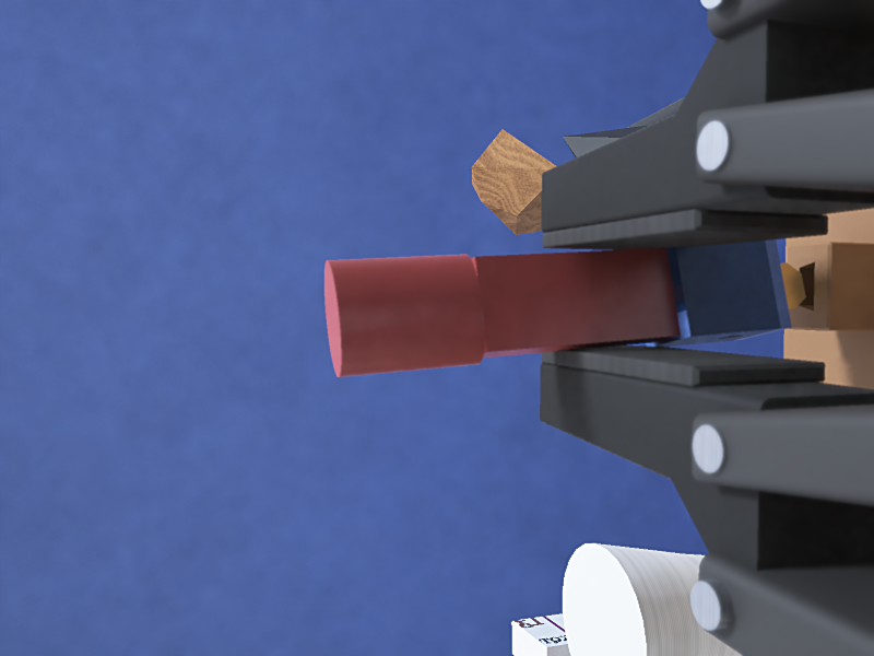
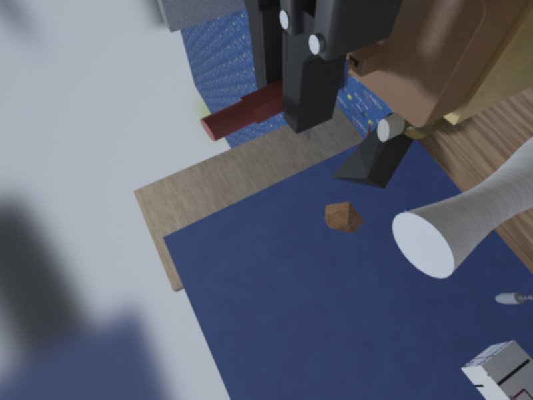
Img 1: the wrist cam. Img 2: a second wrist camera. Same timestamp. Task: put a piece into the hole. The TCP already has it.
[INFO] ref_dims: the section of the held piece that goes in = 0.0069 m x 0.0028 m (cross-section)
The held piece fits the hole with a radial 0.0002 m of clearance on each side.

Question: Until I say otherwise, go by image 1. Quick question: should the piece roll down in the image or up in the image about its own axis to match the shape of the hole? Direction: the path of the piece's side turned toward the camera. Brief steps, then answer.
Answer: Across its tip, its midline runs from (797, 274) to (802, 298)
Matched to the hole, that would run from (799, 274) to (800, 298)
So it's rolled about 12° up in the image
Answer: down
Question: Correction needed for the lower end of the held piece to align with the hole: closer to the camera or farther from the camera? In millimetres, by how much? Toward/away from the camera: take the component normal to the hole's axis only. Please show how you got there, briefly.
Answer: Image 1: tip at (800, 286), hole at (806, 286)
Image 2: tip at (351, 62), hole at (353, 61)
Let g be the gap along the axis, d the offset away from image 1's camera, and s the offset downward in image 1
s ≈ 0.0 mm
In image 1 it looks 0.9 mm out along the axis: 0.73 g + 0.68 d = 0.9
In image 2 it looks 0.1 mm across the axis (down is positive): 0.75 d + 0.66 s = 0.1
Solving: g = 1.1 mm, d = 0.1 mm
Answer: closer, 0.1 mm
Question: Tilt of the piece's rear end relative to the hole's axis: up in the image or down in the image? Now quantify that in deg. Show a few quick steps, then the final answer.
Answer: Tip at (800, 286)
50 mm back along its center line: (497, 307)
If it were straight, that would be at (498, 283)
The difference has a component of 23.7 px down in the image
At about 7.59 px/mm, that's 23.7 / 7.59 = 3.1 mm
Its rear end leans asin(3.1 / 50) = 4° that way, so its tip points up in the image
Answer: down, 4°
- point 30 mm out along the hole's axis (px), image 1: (636, 284)
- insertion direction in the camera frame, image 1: [0.94, -0.01, 0.35]
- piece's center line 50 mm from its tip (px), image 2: (255, 107)
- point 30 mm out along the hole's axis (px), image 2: (296, 84)
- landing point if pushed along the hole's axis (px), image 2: (353, 61)
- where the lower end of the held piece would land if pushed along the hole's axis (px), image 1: (805, 286)
